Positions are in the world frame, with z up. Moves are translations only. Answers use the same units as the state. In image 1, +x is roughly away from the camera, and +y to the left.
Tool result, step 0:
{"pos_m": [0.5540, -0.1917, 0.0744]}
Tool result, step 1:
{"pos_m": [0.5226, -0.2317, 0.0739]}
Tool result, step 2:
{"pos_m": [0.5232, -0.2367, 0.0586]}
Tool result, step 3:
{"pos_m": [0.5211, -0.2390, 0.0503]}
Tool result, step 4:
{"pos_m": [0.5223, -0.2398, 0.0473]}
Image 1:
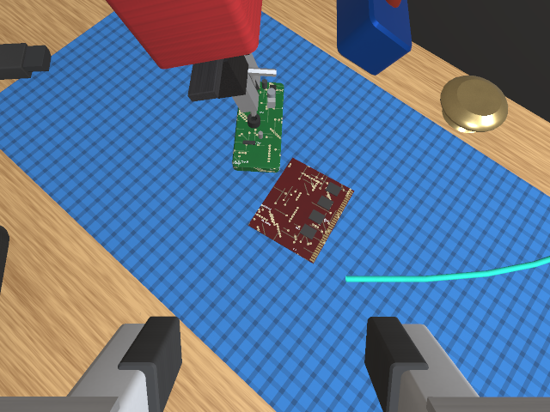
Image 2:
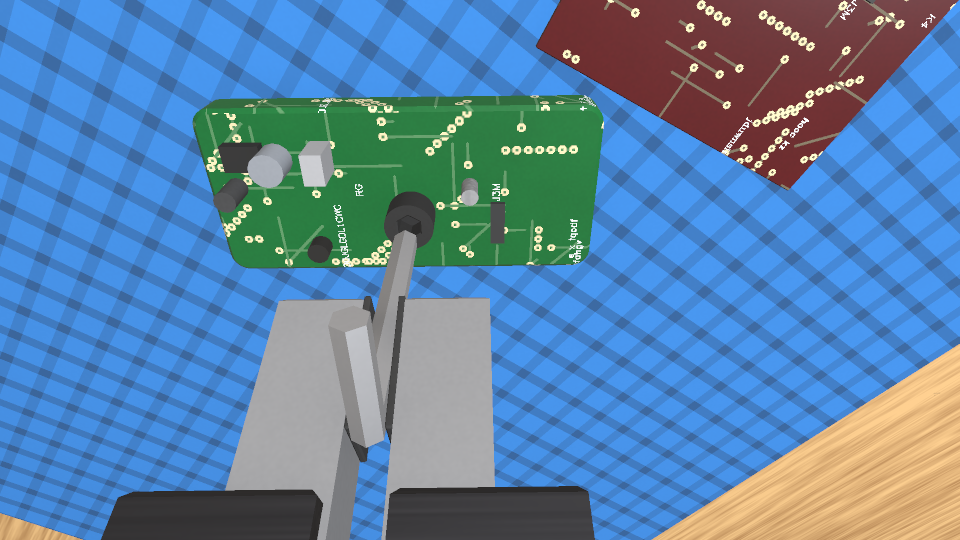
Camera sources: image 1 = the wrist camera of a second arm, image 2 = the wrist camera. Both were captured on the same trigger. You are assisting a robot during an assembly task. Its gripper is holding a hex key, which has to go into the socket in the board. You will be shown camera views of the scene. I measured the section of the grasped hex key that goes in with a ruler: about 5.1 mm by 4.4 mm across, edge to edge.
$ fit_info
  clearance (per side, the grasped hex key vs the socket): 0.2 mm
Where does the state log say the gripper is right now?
[0.5223, -0.2398, 0.0473]
